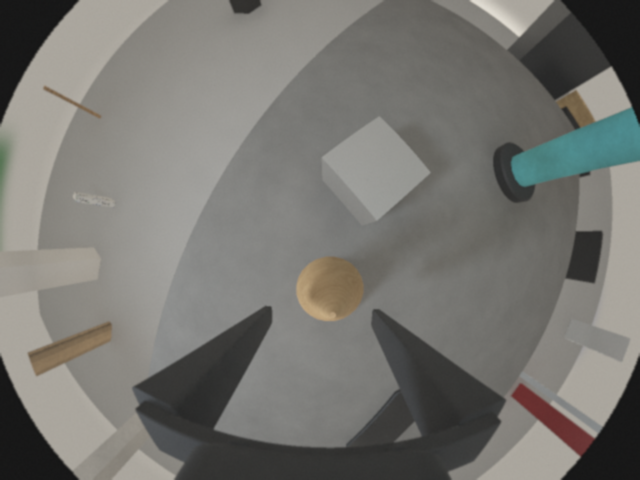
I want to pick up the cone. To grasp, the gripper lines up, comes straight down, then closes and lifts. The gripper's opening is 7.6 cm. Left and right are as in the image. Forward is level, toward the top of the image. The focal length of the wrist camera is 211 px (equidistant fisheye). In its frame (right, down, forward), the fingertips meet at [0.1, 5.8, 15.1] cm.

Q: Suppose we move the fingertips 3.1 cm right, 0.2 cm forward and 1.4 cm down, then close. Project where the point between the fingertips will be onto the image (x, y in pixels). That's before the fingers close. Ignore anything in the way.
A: [359, 308]

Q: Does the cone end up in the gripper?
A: Yes

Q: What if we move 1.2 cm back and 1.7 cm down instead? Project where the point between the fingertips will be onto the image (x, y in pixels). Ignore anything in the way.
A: [322, 323]

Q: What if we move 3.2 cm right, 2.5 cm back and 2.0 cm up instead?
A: [366, 357]

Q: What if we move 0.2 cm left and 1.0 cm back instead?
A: [318, 328]
